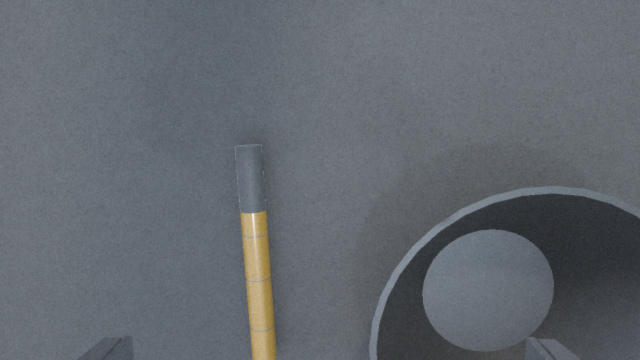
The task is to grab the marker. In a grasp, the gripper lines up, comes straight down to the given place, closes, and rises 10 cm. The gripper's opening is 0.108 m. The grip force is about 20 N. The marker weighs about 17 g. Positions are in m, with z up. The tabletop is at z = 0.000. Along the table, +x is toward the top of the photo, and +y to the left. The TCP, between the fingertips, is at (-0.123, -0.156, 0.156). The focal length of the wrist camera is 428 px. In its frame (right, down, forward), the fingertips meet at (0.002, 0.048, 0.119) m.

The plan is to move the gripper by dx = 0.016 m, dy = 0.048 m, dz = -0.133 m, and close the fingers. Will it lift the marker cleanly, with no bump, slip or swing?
No.

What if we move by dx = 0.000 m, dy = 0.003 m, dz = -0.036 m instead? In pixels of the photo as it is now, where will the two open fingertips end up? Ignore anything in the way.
(170, 292) and (470, 293)
